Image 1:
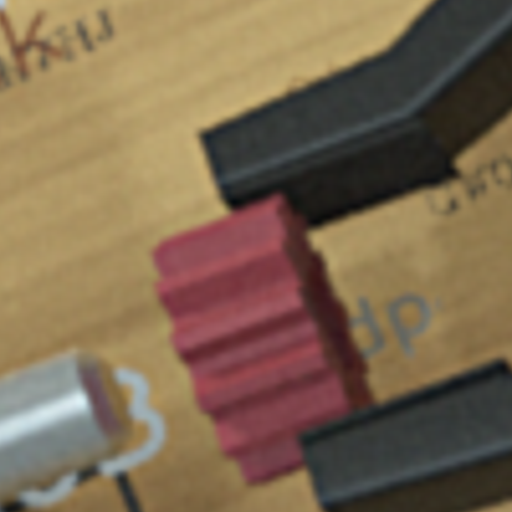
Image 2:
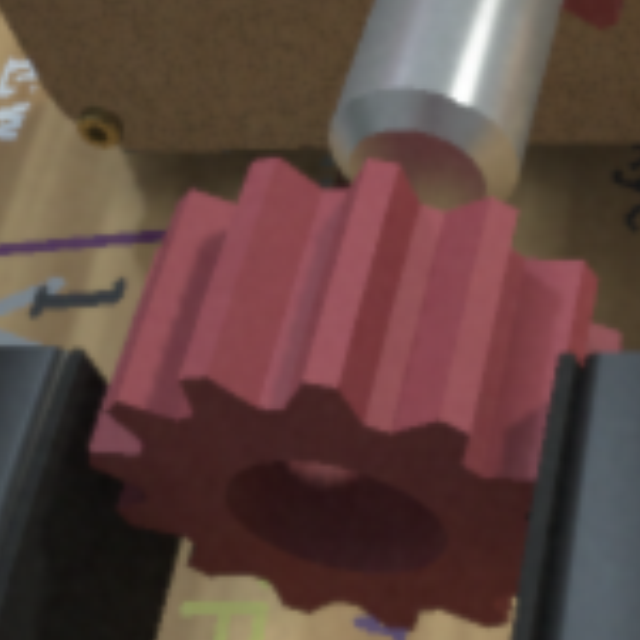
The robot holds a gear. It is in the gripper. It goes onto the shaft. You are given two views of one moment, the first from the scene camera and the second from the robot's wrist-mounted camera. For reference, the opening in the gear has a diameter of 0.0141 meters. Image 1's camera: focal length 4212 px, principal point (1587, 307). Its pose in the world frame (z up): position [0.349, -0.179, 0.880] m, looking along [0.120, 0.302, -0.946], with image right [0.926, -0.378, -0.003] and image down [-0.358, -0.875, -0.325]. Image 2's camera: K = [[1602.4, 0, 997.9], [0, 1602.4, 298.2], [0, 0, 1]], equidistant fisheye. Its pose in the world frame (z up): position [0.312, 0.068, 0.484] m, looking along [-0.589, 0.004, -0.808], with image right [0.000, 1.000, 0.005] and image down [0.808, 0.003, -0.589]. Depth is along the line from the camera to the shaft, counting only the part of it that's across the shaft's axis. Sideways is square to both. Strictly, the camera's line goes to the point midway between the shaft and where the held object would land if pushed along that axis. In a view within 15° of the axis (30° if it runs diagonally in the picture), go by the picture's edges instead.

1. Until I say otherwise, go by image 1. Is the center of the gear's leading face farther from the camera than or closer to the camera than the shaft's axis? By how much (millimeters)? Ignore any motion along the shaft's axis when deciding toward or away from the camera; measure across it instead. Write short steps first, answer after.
Image 1: leading end at (207, 364), shaft at (116, 395)
Image 2: leading end at (385, 314), shaft at (417, 177)
Let g be the gap along the axis, d the offset away from image 1's camera, and s the offset downward in image 1
s ≈ 0.4 mm
In image 1 it looks 10.8 mm out along the axis: 0.98 g + 0.2 d = 10.8
In image 2 it looks 0.4 mm across the axis (right is positive): 0.76 d - 0.65 s = 0.4
Solving: g = 10.8 mm, d = 0.9 mm
Answer: Farther, 0.9 mm

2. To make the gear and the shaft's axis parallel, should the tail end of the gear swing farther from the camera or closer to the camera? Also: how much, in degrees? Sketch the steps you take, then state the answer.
If it were straight, the gear would be seen about 80° from end-on
It's seen about 80° from end-on
Its tail end leans 80 - 80 = 0°
Answer: 0°
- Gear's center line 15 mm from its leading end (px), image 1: (328, 319)
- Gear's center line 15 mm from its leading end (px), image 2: (335, 517)
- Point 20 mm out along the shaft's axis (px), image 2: (350, 426)
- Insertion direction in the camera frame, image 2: [0.00, -0.81, 0.59]
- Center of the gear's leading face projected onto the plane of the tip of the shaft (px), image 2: (420, 186)
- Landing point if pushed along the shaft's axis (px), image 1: (118, 397)
